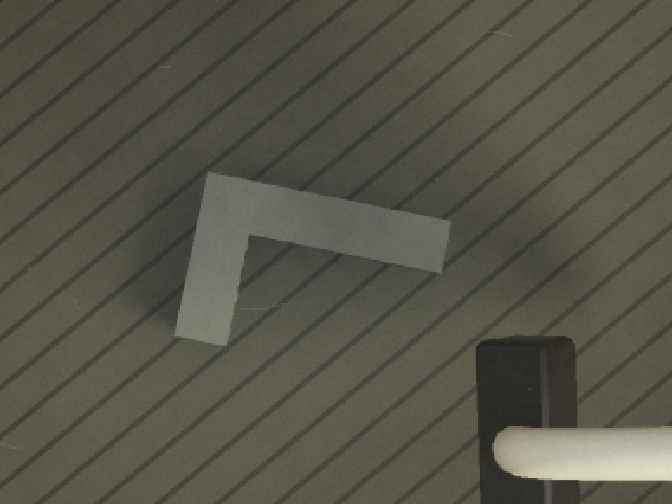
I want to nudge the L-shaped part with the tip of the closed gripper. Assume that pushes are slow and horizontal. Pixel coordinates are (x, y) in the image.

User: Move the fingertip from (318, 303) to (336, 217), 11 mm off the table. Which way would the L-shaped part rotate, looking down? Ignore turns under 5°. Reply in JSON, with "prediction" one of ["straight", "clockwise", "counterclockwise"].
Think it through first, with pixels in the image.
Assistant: In the image, it goes mostly up.
The center of mass is at (288, 242).
The push's line passes right of the center of mass.
Pushing up, right of the center of mass, turns it counterclockwise.
Answer: {"prediction": "counterclockwise"}
